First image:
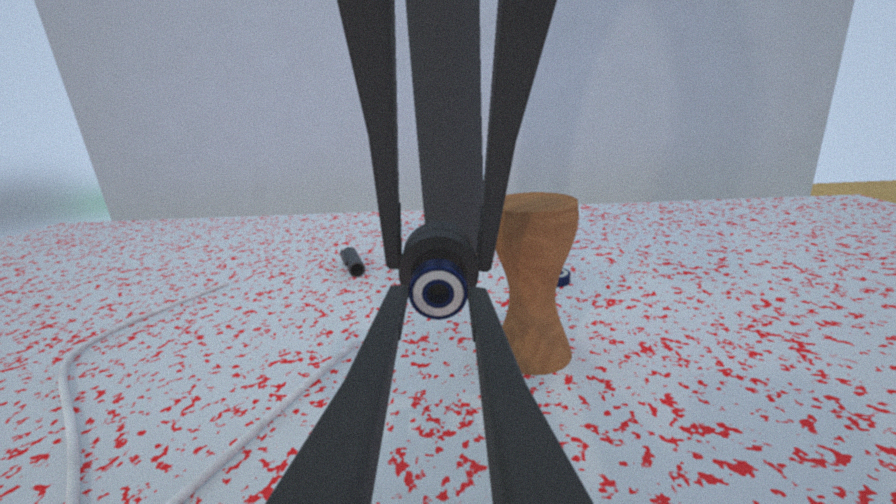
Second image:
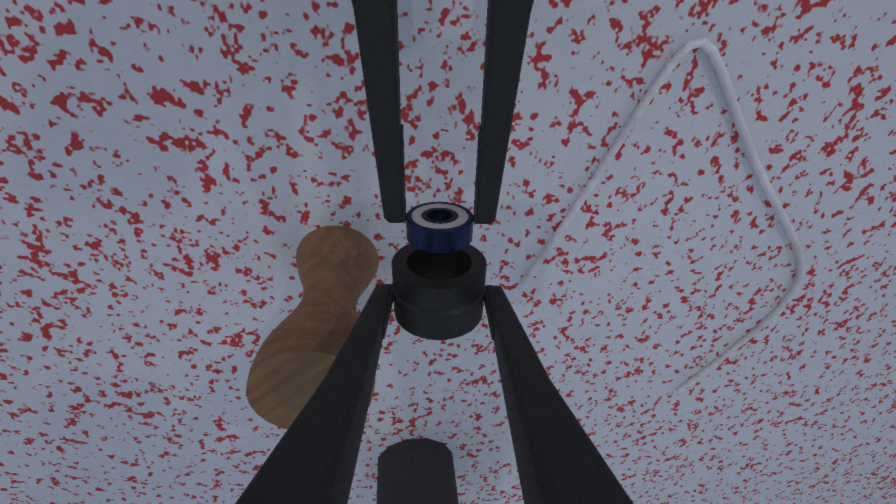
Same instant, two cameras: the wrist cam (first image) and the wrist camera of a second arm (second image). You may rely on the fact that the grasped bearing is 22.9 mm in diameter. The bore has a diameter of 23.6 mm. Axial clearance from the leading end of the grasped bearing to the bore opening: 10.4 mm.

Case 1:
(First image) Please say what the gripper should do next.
It's lined up and straight, so slide it straight in.
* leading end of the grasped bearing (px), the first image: [438, 285]
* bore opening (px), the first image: [438, 274]
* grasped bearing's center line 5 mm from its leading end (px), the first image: [438, 290]
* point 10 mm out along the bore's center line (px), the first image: [438, 284]
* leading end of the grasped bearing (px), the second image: [439, 236]
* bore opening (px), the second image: [439, 261]
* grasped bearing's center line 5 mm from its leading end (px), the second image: [439, 223]
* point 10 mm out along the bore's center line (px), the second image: [439, 236]
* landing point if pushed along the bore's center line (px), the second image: [439, 261]
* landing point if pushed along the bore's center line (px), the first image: [438, 274]
